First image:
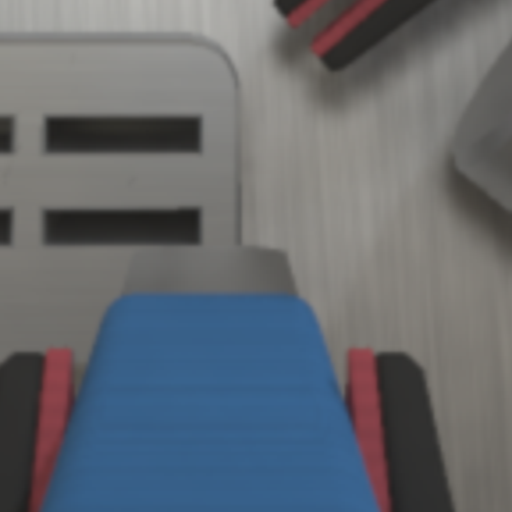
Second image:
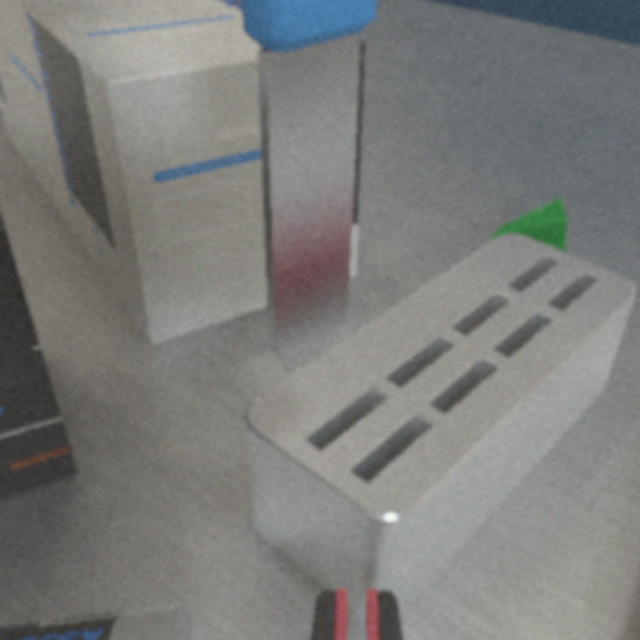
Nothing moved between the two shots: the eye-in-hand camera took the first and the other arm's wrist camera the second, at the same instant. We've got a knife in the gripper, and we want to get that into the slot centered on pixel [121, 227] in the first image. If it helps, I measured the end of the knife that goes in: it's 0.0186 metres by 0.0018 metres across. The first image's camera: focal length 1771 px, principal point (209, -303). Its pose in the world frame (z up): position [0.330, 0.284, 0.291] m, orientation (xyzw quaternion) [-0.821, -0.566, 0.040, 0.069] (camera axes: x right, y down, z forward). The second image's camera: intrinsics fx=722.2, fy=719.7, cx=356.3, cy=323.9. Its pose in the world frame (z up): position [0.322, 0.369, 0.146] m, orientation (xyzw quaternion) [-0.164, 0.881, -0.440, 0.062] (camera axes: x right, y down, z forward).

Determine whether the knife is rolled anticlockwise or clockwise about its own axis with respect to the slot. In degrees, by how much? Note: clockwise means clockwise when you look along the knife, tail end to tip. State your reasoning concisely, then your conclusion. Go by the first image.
Across its tip, its midline runs from (166, 248) to (252, 248)
Matched to the slot, that would run from (166, 248) to (252, 248)
So it's rolled about 0°
Answer: 0 degrees
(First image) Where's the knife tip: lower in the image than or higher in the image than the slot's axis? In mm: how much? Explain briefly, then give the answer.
Tip at (209, 248), slot at (121, 227)
Gap along the axis ≈ 23.9 mm
Pushed straight in, it lands at (207, 223)
Its miss has a component of 3.6 px toward the top of the picture
Scale that way ≈ 7.42 px/mm
Offset = 3.6 / 7.42 = 0.5 mm
Answer: higher, 0.5 mm
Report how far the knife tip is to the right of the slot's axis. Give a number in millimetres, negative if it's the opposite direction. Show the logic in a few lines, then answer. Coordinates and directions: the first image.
Tip at (209, 248), slot at (121, 227)
Gap along the axis ≈ 23.9 mm
Pushed straight in, it lands at (207, 223)
Its miss has a component of 85.9 px to the right
Scale that way ≈ 7.18 px/mm
Offset = 85.9 / 7.18 = 12.0 mm
Answer: 12.0
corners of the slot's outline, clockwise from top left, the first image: (44, 209), (199, 209), (199, 245), (43, 245)
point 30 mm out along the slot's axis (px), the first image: (112, 260)
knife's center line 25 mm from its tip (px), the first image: (209, 281)
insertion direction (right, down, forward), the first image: [-0.01, 0.16, 0.99]
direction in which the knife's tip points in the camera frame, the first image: [0.00, 0.16, 0.99]
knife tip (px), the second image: (309, 358)
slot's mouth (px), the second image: (347, 416)
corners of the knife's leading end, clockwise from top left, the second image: (287, 371), (328, 344), (331, 346), (290, 373)
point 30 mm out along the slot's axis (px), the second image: (351, 303)
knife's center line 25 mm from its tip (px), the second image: (310, 241)
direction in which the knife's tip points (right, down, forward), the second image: [-0.04, 0.80, 0.60]
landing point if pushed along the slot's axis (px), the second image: (310, 447)
